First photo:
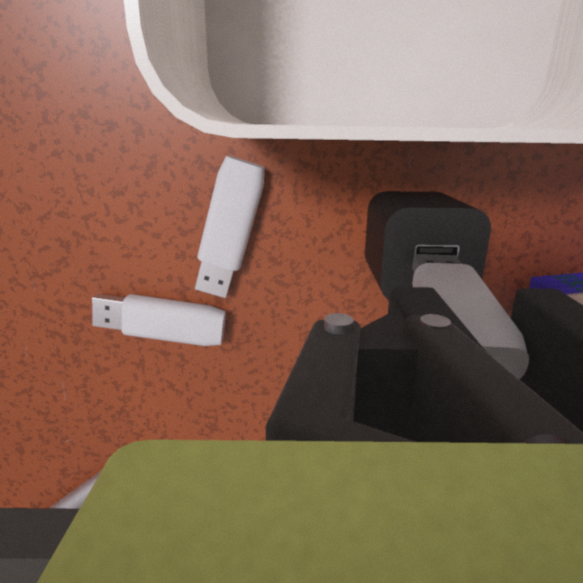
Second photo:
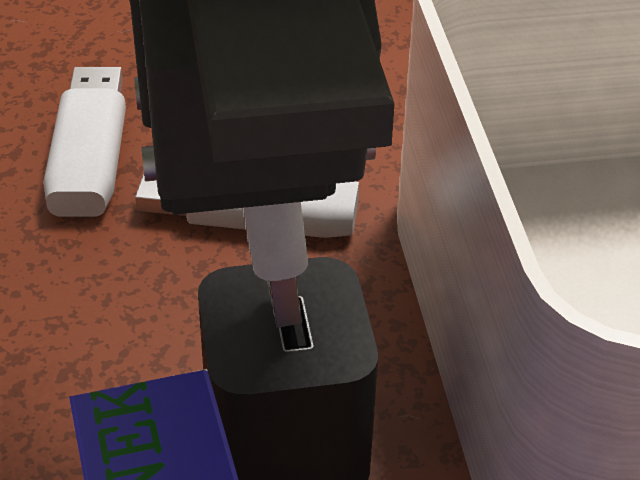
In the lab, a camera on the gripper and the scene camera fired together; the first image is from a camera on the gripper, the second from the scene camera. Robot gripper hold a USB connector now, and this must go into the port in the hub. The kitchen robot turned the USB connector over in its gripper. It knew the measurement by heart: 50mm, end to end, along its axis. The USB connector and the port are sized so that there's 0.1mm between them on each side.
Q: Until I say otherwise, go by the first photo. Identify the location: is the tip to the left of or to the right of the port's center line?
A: left
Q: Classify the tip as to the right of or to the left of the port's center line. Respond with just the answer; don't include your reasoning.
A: left
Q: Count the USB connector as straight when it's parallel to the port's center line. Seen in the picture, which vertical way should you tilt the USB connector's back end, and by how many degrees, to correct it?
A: Up, 5°
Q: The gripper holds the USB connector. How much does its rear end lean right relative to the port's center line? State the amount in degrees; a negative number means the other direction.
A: -5
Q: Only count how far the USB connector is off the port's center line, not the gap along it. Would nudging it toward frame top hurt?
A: No
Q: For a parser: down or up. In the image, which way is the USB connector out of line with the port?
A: down
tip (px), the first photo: (434, 261)
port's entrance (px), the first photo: (436, 254)
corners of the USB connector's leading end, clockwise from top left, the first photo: (413, 253), (456, 255), (454, 269), (411, 268)
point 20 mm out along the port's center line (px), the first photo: (460, 276)
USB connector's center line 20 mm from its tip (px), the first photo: (450, 292)
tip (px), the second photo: (284, 303)
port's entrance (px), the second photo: (293, 323)
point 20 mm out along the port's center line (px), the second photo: (293, 241)
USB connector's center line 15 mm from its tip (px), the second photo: (275, 238)
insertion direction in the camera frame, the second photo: [-0.02, 0.72, 0.69]
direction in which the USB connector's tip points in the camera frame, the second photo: [0.08, 0.76, 0.64]
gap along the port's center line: 3.6 mm
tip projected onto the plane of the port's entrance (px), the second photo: (284, 317)
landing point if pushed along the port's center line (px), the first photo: (430, 258)
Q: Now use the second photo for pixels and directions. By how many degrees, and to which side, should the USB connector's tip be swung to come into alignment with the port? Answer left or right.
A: 6 degrees, left
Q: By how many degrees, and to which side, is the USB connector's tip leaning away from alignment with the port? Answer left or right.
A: 6 degrees, right
